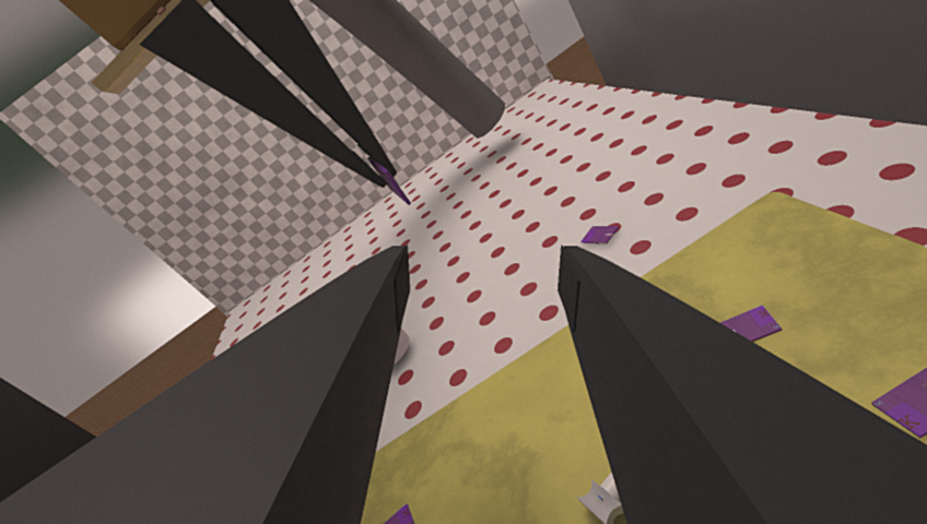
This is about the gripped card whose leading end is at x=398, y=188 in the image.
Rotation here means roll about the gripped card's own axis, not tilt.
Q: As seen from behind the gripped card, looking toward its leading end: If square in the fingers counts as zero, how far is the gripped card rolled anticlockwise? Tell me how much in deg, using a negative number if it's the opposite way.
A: 9
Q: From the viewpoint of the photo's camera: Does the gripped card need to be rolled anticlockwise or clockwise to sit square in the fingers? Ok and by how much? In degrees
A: Anticlockwise, 9°
